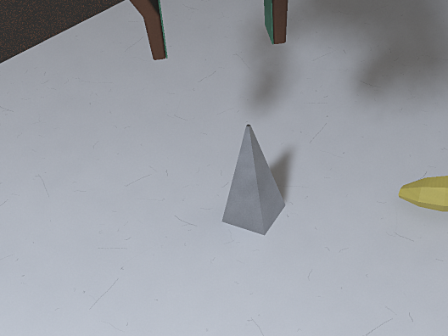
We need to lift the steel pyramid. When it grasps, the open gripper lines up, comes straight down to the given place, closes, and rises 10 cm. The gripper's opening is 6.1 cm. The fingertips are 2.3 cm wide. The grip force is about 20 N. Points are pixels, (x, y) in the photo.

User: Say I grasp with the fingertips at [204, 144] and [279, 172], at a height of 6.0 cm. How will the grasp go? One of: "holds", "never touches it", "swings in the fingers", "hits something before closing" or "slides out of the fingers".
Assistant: holds
